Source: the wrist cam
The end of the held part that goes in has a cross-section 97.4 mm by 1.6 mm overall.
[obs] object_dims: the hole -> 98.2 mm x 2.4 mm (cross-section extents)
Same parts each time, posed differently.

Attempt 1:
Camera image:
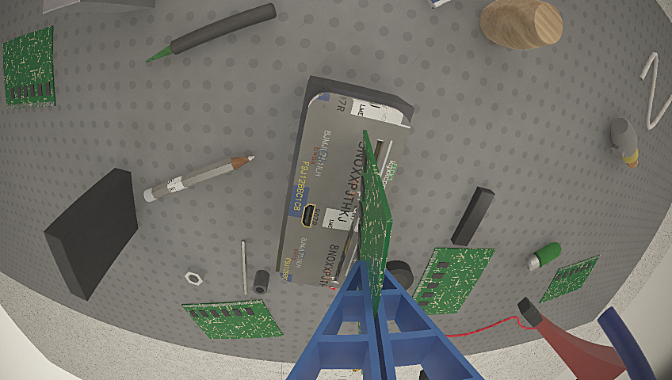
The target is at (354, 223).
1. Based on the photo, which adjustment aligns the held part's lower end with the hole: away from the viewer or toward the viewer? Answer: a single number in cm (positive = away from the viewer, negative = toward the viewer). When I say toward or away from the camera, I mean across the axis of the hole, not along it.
+0.6

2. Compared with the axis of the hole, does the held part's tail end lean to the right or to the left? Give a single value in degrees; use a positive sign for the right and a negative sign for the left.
-3

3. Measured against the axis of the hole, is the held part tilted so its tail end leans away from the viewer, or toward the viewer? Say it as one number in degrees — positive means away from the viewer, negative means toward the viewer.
+1

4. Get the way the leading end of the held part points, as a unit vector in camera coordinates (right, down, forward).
[0.00, -0.52, 0.86]

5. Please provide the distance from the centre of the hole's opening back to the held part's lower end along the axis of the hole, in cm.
0.2

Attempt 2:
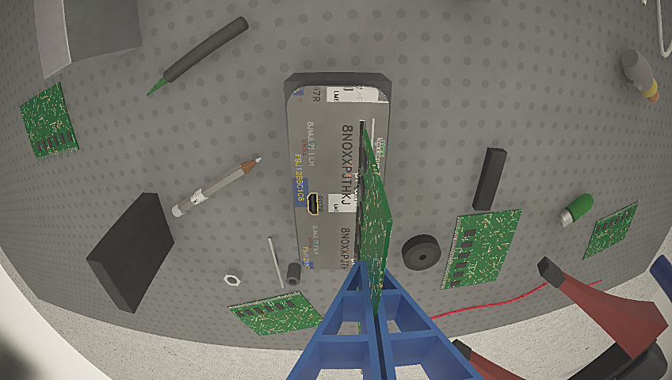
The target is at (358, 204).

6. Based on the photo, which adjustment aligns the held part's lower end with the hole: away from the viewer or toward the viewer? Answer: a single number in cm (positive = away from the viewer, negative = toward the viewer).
0.0

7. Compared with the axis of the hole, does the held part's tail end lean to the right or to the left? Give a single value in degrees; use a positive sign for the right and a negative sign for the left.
0

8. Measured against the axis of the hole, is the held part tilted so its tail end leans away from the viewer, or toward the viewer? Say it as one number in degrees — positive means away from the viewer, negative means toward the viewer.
0

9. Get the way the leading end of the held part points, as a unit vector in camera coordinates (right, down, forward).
[0.00, -0.52, 0.86]

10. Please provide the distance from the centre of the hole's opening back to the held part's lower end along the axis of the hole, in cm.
1.1

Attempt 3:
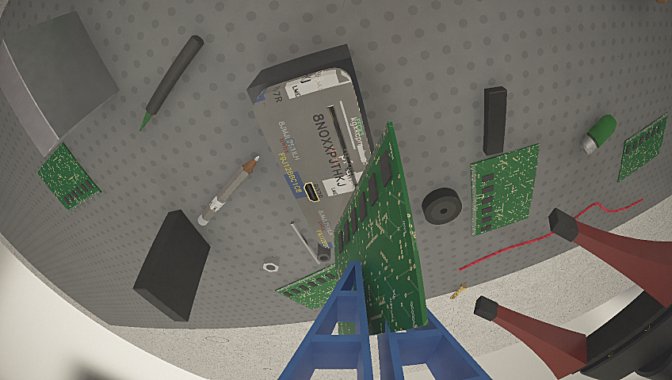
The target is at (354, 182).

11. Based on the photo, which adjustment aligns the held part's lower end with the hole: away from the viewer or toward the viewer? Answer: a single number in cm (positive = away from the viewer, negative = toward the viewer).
+1.2

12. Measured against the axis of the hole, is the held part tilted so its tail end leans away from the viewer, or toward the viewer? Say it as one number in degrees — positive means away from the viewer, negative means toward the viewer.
+18

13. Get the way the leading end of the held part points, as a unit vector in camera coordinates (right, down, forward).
[-0.04, -0.85, 0.52]

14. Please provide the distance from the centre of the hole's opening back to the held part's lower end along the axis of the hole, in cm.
2.1

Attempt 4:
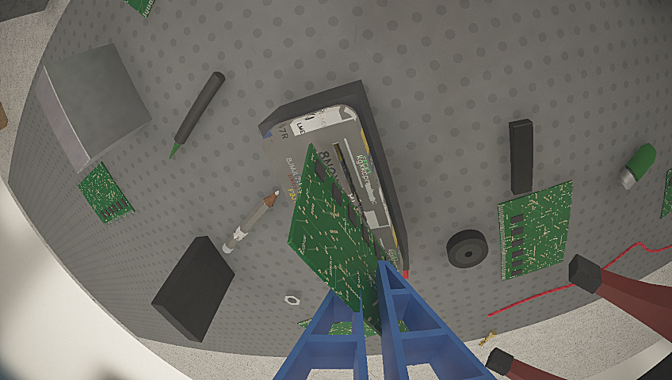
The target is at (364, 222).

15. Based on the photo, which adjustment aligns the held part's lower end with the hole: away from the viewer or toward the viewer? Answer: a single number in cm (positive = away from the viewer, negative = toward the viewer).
+0.6

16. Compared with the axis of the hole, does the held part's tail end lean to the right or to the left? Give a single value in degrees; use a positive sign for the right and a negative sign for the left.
+9

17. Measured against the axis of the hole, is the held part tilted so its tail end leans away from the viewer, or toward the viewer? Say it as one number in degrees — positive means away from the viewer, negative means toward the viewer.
-3

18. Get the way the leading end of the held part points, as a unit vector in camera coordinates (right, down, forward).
[0.00, -0.52, 0.86]

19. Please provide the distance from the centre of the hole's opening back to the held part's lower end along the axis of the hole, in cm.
0.2

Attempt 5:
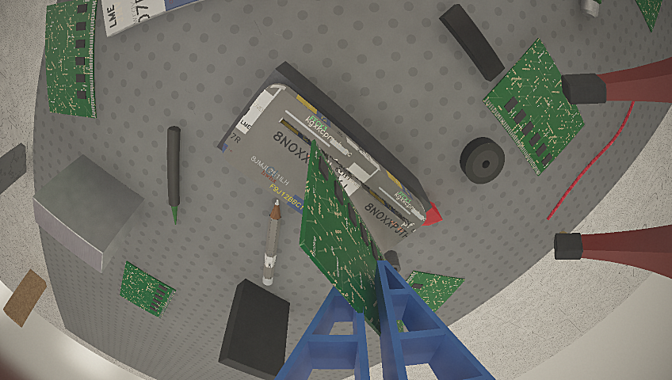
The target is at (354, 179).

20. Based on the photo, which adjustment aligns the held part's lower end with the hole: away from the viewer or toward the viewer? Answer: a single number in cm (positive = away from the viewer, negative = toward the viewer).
-1.7

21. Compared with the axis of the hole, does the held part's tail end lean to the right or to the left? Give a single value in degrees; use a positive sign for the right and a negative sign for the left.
0

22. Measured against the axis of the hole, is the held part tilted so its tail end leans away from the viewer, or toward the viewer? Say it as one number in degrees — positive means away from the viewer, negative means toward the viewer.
0

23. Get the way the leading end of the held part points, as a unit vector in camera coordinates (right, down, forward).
[-0.03, -0.54, 0.84]

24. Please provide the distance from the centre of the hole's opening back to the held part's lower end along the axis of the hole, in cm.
0.9
